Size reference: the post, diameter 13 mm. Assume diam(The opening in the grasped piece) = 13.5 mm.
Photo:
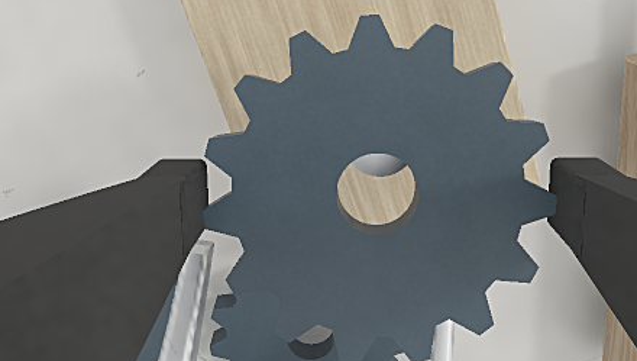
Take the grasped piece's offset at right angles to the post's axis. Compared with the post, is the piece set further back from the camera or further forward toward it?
Further back
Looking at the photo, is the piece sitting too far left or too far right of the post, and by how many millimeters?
Too far left, 3 mm
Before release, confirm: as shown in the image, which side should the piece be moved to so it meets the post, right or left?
Right
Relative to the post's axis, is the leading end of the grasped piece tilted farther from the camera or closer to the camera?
Farther
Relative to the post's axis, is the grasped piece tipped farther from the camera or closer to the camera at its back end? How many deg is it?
12° closer
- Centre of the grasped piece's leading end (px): (376, 186)
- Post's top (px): (380, 142)
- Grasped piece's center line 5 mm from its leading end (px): (377, 191)
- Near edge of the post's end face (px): (373, 109)
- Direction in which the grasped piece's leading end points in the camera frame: [0.03, -0.09, 1.00]
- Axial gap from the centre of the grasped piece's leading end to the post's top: 6 mm
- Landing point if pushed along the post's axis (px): (373, 174)
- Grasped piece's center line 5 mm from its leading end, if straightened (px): (378, 197)
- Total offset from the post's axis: 6 mm
